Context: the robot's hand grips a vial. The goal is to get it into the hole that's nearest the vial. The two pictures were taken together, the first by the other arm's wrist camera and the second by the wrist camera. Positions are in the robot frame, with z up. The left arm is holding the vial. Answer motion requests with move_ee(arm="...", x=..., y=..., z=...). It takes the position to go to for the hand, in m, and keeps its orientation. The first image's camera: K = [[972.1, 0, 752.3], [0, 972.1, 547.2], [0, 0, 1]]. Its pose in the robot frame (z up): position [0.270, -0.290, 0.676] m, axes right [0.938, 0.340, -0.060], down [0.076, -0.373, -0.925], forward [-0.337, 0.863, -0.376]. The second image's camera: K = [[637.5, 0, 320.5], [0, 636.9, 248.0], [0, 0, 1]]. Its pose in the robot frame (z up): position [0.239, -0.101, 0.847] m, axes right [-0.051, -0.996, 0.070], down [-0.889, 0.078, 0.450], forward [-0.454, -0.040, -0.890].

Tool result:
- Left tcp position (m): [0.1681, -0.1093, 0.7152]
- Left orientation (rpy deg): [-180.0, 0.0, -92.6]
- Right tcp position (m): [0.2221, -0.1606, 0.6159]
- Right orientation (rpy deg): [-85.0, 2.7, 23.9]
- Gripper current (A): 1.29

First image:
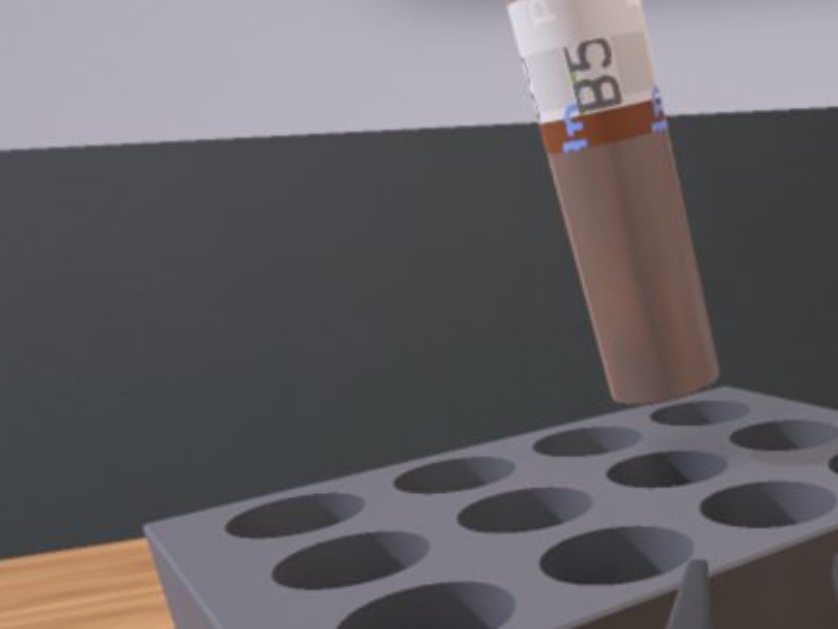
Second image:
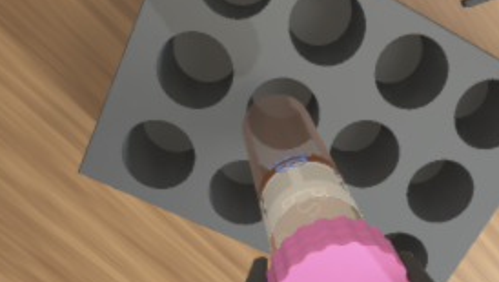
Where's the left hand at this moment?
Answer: [0.1681, -0.1093, 0.7152]
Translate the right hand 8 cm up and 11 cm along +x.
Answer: move_ee(arm="right", x=0.3321, y=-0.1606, z=0.6959)
